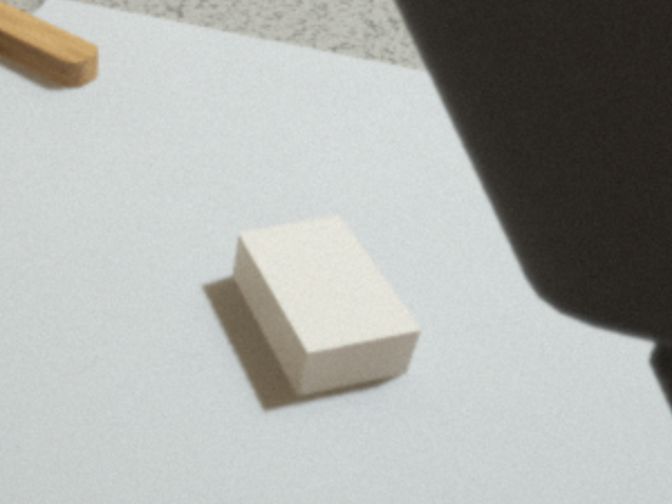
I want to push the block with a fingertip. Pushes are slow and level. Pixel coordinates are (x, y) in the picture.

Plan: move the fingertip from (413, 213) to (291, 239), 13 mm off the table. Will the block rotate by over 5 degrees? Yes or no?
Yes
